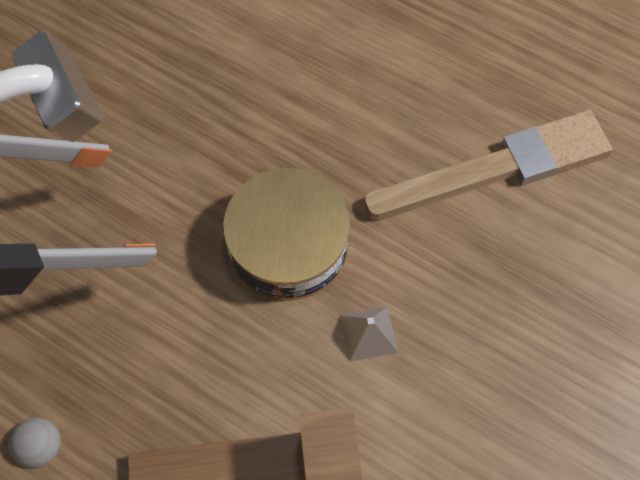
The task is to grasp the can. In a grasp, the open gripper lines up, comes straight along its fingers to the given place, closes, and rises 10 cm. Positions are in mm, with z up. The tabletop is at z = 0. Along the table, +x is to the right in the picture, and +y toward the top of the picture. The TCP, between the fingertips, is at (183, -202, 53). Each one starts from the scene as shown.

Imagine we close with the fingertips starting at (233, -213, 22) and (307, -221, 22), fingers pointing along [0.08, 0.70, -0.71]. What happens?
A finger hits the can on the way in.

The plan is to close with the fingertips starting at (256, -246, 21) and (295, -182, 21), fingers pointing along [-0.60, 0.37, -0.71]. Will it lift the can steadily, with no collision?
No.
